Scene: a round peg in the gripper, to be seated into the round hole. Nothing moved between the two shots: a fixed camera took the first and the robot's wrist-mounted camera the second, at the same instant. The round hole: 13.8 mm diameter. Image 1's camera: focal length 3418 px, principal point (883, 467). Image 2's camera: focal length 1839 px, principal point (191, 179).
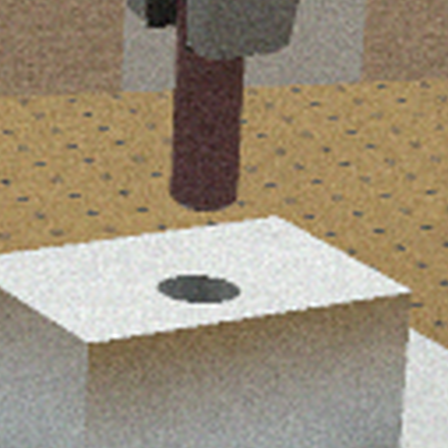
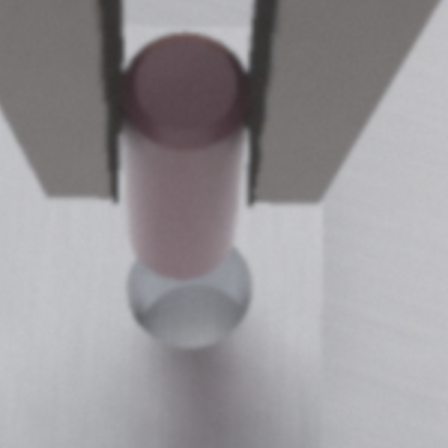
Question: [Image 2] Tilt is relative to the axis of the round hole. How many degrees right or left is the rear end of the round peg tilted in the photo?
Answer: 3° right.

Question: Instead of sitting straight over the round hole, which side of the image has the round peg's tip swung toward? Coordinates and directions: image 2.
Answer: Left

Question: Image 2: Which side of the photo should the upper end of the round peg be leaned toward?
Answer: The left.

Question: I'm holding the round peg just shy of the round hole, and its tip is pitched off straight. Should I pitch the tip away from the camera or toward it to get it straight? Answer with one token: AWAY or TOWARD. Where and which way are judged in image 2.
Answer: TOWARD
